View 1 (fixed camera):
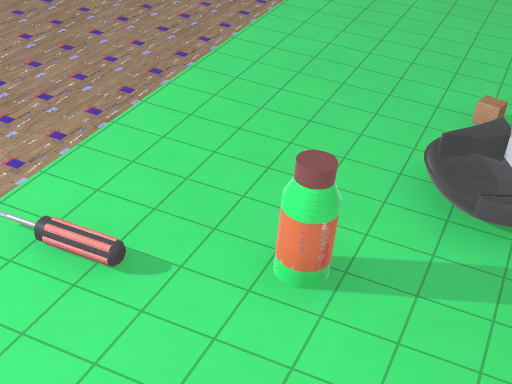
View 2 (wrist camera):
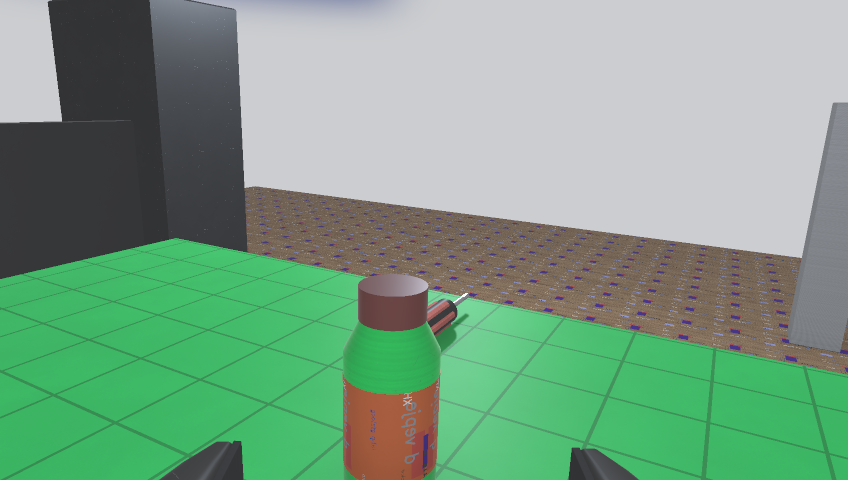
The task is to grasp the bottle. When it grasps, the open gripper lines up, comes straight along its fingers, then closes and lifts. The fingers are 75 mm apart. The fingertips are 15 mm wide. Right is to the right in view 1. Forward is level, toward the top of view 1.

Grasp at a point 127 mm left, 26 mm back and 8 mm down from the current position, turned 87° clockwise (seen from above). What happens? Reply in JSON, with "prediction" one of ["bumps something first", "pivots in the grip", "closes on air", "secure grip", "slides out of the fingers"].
{"prediction": "bumps something first"}
